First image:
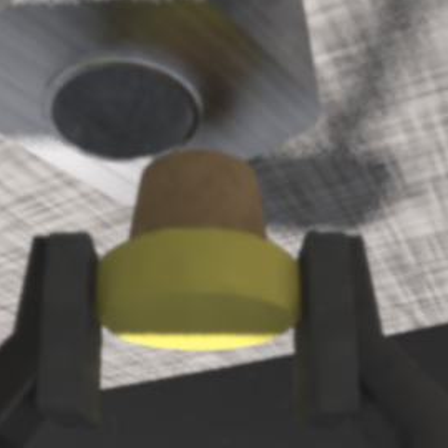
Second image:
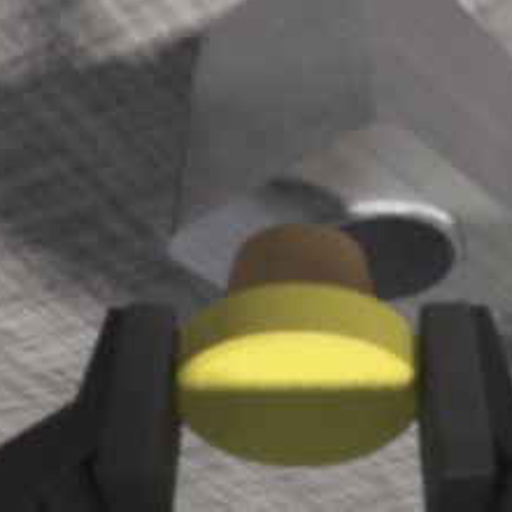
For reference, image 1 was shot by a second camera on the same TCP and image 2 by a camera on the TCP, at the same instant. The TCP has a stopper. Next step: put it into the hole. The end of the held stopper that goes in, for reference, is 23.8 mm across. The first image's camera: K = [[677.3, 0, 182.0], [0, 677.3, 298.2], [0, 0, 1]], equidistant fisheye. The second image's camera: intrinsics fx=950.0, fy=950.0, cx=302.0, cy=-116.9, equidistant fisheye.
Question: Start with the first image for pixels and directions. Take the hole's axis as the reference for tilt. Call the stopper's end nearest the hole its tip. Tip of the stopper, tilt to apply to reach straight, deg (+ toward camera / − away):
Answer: -7°

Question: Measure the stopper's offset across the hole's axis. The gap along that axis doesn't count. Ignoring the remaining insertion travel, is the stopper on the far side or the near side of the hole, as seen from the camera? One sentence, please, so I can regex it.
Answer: It is on the far side.

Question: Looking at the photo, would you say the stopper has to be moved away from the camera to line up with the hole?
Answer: No

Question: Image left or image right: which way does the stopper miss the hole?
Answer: Image right

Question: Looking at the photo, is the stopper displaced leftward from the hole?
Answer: No
